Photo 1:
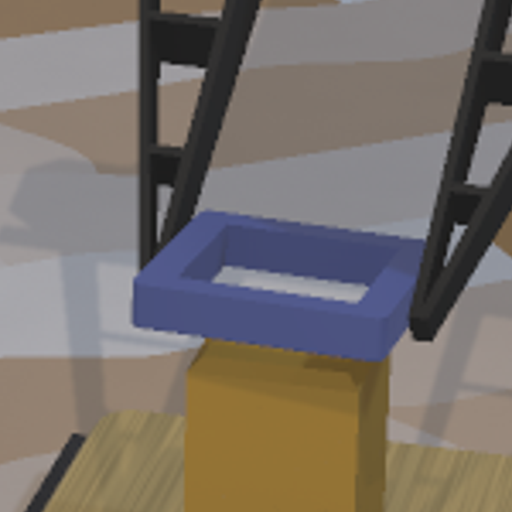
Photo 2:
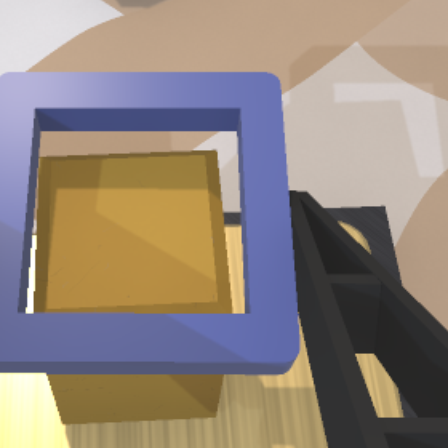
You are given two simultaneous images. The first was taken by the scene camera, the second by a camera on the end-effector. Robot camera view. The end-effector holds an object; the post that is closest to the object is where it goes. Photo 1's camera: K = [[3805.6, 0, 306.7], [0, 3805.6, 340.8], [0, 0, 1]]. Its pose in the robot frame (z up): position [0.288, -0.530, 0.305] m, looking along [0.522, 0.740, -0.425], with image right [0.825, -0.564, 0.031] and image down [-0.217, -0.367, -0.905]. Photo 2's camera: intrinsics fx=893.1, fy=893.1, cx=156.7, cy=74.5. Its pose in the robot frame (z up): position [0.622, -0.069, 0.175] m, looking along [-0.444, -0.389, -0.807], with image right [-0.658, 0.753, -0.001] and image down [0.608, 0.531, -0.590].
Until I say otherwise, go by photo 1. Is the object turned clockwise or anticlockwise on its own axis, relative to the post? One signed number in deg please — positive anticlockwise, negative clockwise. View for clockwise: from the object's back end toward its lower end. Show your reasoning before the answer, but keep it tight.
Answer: Across its lower end, its midline runs from (165, 287) to (412, 323)
Matched to the post, that would run from (163, 289) to (413, 321)
So it's rolled about 3° clockwise
Answer: -3
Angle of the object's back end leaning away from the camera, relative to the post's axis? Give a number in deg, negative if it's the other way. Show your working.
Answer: If it were straight, the object would be seen about 65° from end-on
It's seen about 71° from end-on
Its back end leans 71 - 65 = 6° further from the camera, so its lower end points nearer to the camera
Answer: 6
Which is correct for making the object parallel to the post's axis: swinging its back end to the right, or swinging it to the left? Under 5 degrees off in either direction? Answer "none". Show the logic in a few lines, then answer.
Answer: Lower end at (288, 305)
10 mm back along its center line: (291, 241)
If it were straight, that would be at (289, 244)
The difference has a component of 1.9 px to the right
At about 6.74 px/mm, that's 1.9 / 6.74 = 0.3 mm
Its back end leans asin(0.3 / 10) = 2° that way, so its lower end points to the left
Answer: none
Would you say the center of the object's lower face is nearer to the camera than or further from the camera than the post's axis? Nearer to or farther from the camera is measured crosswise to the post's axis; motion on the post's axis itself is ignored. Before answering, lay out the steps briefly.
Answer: Photo 1: lower end at (288, 305), post at (291, 333)
Photo 2: lower end at (137, 224), post at (130, 227)
Let g be the gap along the axis, d the offset away from photo 1's camera, and s the offset to the right in photo 1
s ≈ -0.6 mm
In photo 1 it looks 4.2 mm out along the axis: 0.91 g + 0.42 d = 4.2
In photo 2 it looks 0.4 mm out along the axis: 0.45 g - 0.88 d - 0.16 s = 0.4
Solving: g = 3.9 mm, d = 1.6 mm
Answer: further
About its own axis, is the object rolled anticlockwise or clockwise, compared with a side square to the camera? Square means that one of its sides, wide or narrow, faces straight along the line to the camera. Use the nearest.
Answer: clockwise
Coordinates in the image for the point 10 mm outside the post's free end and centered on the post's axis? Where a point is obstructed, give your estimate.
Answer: (293, 272)
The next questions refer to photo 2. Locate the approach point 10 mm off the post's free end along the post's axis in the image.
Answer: (128, 191)
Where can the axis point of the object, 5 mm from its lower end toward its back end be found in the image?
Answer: (136, 209)
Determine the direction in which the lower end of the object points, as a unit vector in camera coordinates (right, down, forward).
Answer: [0.01, 0.51, 0.86]
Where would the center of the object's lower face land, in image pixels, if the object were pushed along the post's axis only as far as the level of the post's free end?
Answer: (137, 237)
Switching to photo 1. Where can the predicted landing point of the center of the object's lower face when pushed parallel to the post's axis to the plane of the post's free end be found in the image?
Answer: (287, 329)
